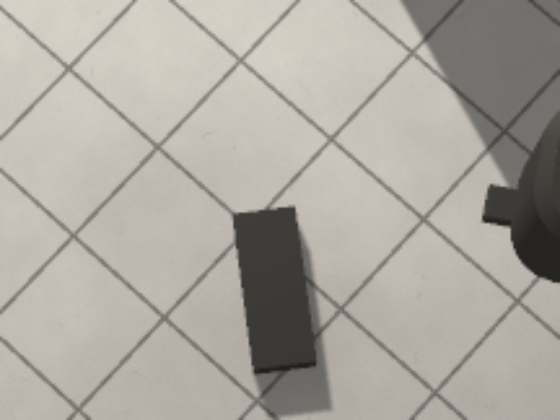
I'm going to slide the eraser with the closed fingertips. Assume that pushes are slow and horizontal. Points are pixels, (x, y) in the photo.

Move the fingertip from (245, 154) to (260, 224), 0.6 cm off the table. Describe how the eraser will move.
It slides along with almost no turn.
